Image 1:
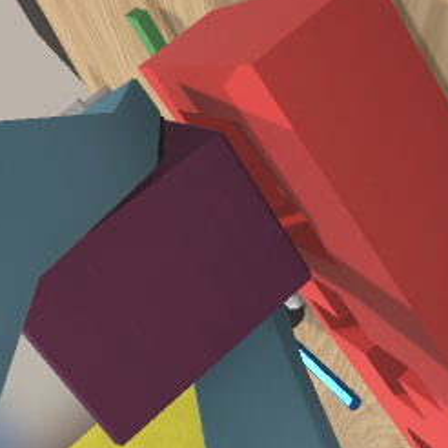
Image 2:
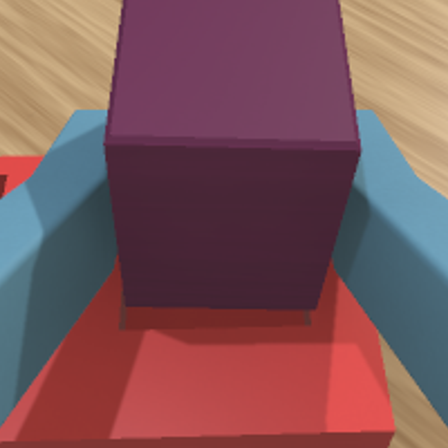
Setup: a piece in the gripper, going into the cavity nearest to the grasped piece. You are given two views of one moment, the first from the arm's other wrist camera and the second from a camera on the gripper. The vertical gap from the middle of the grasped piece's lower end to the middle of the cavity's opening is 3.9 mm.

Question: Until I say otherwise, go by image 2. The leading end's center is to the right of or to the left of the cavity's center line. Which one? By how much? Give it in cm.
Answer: Right, 0.15 cm
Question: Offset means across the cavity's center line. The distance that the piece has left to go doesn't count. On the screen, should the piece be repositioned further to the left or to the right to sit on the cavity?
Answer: It should be repositioned further to the left.
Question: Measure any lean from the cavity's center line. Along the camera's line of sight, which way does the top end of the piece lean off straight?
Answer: Toward the camera
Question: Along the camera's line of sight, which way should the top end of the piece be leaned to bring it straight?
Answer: Away from the camera
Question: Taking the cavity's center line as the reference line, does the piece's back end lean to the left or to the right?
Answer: Right
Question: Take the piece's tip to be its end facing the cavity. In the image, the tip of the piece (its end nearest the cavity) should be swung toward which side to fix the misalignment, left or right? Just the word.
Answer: right
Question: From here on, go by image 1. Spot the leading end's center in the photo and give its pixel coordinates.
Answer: (230, 188)
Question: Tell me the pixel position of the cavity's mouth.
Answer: (251, 182)
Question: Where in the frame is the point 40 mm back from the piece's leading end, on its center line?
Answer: (62, 323)
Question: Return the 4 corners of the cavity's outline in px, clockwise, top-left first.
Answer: (176, 109), (239, 122), (341, 270), (259, 224)
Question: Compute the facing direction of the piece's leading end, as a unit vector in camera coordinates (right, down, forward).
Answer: [0.78, -0.59, 0.23]
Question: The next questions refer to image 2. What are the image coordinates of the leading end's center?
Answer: (221, 232)
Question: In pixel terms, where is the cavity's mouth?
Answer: (213, 248)
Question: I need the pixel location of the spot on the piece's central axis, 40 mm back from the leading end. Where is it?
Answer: (231, 74)
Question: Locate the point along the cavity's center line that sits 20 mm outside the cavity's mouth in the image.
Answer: (212, 179)
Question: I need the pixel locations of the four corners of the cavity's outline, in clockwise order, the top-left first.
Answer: (129, 182), (294, 178), (311, 325), (118, 330)
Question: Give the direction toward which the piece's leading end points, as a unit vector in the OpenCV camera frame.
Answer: [-0.04, 0.62, 0.79]
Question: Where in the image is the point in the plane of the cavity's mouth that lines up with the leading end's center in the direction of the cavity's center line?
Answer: (221, 244)
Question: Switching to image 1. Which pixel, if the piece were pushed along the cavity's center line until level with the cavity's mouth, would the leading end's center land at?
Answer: (245, 175)
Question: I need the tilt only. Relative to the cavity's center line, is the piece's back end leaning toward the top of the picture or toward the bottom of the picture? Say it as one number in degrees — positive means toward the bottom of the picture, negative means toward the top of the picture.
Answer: -1
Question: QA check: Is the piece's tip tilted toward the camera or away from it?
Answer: The tip is tilted 3° away from the camera.
